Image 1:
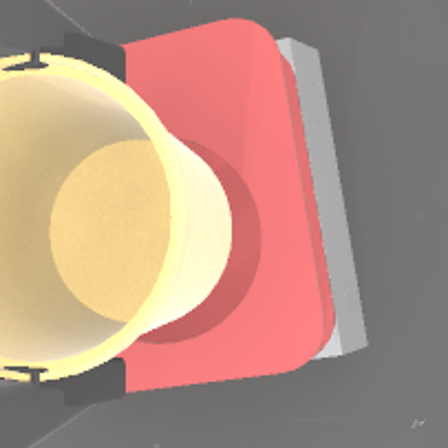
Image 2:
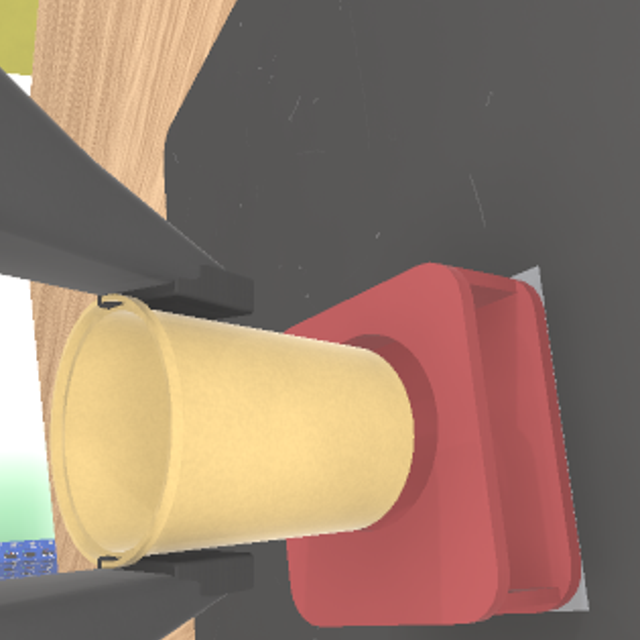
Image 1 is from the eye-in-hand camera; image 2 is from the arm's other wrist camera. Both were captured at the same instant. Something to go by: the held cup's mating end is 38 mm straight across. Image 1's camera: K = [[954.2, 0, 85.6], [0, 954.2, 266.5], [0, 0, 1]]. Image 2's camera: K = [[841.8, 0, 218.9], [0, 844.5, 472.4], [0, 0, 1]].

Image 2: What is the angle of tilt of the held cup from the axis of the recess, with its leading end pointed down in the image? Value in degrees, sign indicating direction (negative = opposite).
0
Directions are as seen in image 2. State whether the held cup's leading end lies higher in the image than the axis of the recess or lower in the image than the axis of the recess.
lower
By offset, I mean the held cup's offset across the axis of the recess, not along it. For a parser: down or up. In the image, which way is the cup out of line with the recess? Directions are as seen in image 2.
down
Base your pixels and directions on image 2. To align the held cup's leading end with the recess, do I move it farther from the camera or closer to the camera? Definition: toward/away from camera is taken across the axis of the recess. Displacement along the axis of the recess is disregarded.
farther
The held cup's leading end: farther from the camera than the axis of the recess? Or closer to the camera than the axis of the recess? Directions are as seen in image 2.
closer
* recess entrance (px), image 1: (157,240)
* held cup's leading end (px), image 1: (136,231)
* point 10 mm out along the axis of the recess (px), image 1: (144,238)
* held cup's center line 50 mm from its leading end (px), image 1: (41,219)
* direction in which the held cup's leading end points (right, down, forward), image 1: [0.33, 0.00, 0.94]
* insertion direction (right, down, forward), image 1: [0.33, 0.00, 0.94]
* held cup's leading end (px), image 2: (345,439)
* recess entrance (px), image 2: (362,432)
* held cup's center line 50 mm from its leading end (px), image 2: (133,432)
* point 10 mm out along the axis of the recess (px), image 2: (327,431)
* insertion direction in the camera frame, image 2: [0.83, 0.00, 0.56]
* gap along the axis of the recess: 7.0 mm
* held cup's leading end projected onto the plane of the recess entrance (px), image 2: (370,439)
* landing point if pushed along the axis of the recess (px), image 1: (146,232)
